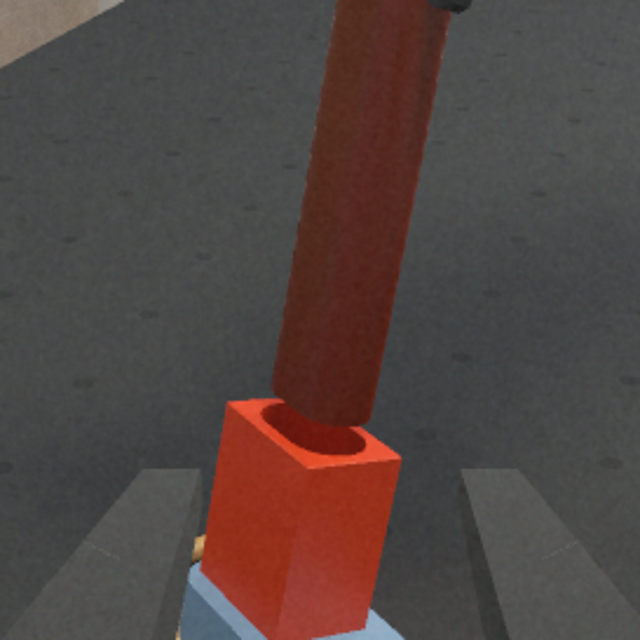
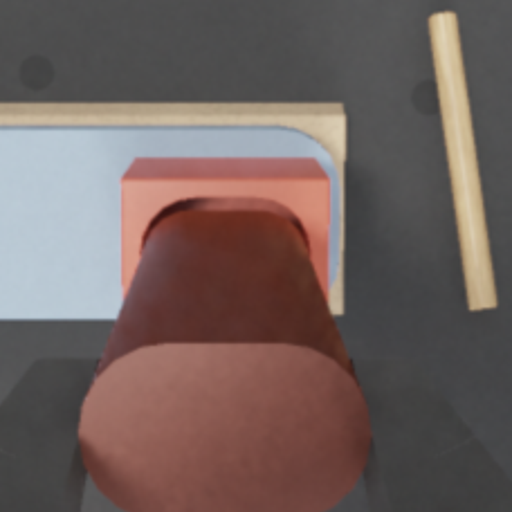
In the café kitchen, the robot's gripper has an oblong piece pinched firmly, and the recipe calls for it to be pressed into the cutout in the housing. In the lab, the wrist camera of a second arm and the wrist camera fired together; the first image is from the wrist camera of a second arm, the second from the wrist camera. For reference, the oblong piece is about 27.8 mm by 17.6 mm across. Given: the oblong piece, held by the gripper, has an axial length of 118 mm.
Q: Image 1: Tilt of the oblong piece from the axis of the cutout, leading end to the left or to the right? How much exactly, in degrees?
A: 0 degrees

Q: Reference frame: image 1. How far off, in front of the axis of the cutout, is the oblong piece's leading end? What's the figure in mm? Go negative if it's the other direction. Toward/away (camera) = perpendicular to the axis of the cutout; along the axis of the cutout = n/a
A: -0.3
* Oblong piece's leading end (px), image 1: (320, 401)
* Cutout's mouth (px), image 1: (313, 428)
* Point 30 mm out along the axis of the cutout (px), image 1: (336, 306)
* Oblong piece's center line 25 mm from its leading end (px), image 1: (339, 299)
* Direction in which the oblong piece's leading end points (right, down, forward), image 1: [-0.17, 0.91, 0.38]
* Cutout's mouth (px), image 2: (225, 252)
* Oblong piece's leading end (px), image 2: (225, 261)
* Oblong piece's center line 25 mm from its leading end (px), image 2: (225, 284)
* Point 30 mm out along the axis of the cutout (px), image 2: (225, 280)
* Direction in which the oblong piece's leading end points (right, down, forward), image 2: [0.00, -0.16, 0.99]
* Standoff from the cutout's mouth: 6.7 mm
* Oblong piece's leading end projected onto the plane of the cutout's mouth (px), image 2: (225, 256)
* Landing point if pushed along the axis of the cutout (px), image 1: (315, 428)
